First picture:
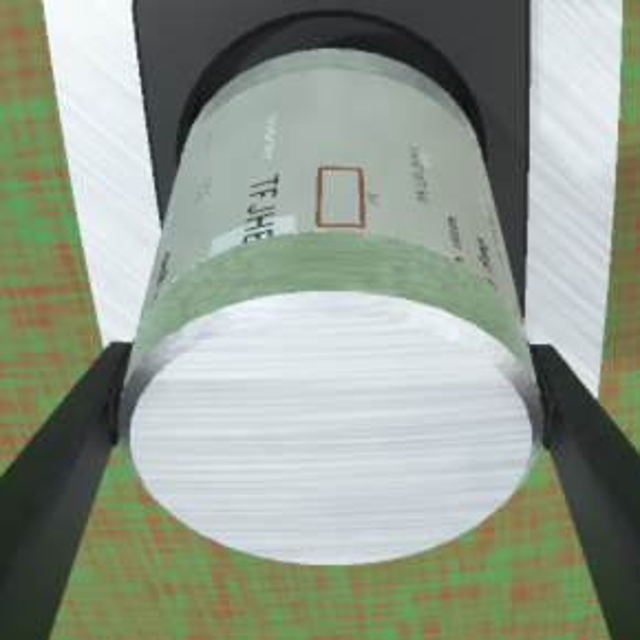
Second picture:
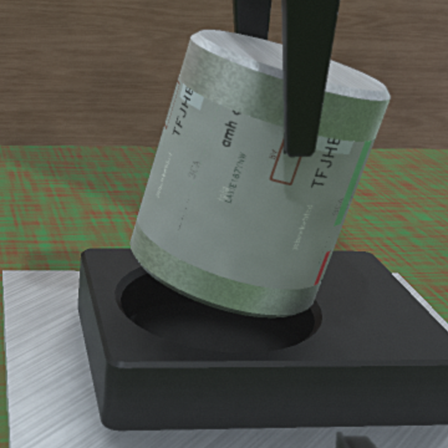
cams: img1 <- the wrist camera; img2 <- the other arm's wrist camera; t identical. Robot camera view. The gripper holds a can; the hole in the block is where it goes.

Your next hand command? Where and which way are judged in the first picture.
Tilt the can's rear end 11° to the near side, pivoting on its leading end. Then guide it straight in.

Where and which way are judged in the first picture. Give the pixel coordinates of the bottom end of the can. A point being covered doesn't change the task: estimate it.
(332, 180)

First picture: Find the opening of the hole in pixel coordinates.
(330, 163)

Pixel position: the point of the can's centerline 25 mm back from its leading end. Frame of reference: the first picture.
(331, 262)

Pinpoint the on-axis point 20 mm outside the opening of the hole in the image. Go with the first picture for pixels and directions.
(329, 204)

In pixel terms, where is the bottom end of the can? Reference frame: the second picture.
(219, 272)

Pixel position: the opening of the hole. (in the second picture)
(217, 300)

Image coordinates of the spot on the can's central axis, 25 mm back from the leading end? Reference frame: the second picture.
(245, 198)

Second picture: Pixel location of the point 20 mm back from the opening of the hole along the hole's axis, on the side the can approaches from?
(224, 241)

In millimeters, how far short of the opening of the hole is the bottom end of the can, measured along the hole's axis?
9.3 mm

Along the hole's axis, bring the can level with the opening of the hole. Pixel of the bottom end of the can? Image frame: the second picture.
(216, 300)

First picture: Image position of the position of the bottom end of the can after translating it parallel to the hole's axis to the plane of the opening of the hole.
(332, 162)

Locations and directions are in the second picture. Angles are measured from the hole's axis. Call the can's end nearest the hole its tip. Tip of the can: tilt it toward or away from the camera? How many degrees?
Away, 3°

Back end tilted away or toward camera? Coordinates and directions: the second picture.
away
